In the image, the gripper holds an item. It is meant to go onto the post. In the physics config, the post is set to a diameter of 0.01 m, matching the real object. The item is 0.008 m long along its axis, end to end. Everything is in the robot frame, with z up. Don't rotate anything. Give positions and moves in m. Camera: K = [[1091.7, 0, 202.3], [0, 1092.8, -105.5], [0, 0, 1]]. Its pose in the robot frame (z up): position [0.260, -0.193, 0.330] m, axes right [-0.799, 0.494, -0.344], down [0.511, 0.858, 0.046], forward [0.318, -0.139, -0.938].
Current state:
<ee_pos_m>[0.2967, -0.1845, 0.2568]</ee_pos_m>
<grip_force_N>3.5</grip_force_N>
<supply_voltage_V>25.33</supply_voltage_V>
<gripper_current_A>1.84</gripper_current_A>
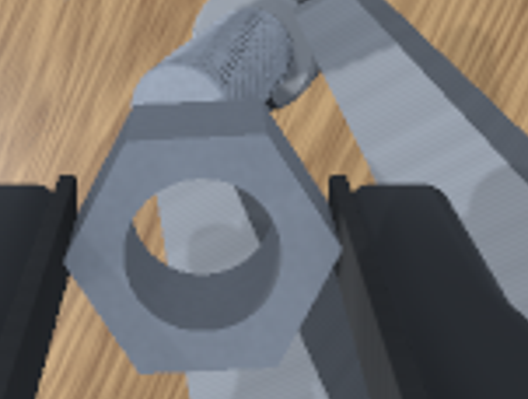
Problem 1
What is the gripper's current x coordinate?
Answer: 0.2967
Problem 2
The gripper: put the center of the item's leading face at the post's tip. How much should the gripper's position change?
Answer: [0.0061, -0.0062, -0.0169]
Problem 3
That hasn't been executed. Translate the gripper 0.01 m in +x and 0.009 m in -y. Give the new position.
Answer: [0.3067, -0.1935, 0.2568]
